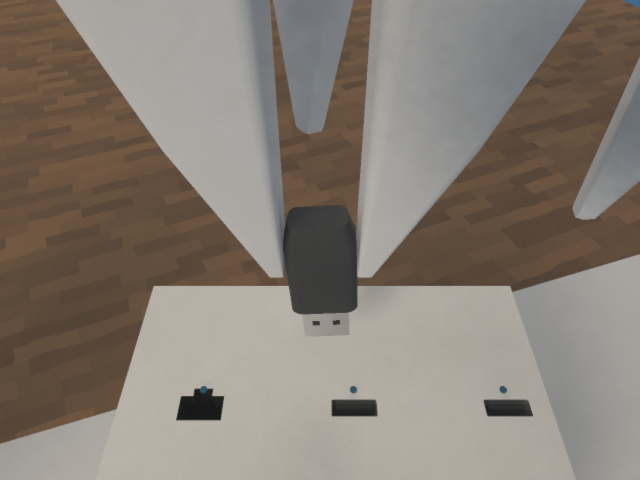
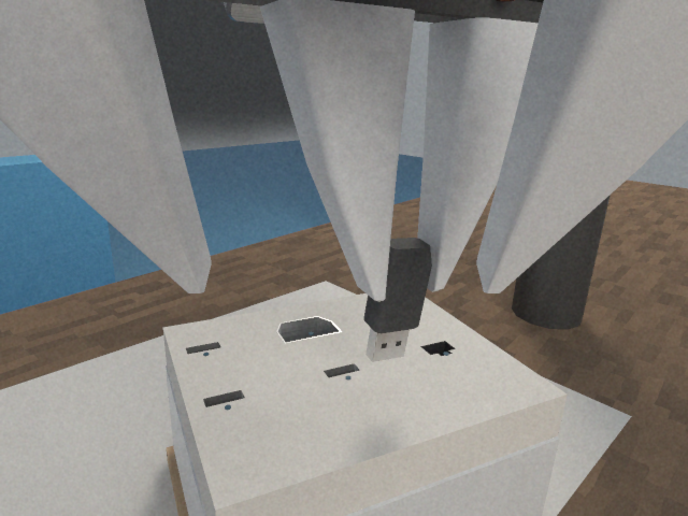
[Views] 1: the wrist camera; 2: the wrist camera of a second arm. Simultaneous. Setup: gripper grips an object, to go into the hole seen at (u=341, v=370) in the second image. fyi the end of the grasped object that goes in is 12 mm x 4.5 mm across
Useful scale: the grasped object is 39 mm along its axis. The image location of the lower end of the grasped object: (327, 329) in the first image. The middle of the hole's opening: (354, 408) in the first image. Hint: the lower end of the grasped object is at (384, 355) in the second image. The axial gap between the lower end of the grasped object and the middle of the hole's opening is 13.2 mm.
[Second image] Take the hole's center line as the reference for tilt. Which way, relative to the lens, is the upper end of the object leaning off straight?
Toward the lens
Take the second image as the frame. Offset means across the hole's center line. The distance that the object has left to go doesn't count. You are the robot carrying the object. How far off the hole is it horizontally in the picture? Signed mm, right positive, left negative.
+14 mm
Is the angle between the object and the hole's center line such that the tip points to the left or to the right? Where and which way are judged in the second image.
left
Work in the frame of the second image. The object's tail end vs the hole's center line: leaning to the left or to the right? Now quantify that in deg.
right, 6°
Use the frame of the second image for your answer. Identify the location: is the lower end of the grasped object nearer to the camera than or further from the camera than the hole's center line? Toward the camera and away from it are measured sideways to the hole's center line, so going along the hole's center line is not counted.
nearer
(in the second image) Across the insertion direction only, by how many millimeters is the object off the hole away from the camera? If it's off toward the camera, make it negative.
-10 mm
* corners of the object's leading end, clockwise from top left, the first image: (305, 324), (349, 322), (349, 335), (305, 337)
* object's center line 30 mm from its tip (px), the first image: (320, 247)
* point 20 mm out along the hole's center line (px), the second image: (343, 319)
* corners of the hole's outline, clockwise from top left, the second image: (323, 370), (354, 363), (360, 370), (328, 377)
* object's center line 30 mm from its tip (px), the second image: (401, 271)
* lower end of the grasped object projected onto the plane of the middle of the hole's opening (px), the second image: (382, 390)
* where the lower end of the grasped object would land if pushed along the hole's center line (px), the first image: (326, 355)
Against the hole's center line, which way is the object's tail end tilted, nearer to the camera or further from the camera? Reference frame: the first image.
further
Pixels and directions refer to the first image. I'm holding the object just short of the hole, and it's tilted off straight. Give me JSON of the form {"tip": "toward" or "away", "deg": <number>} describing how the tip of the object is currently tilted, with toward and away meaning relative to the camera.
{"tip": "toward", "deg": 5}
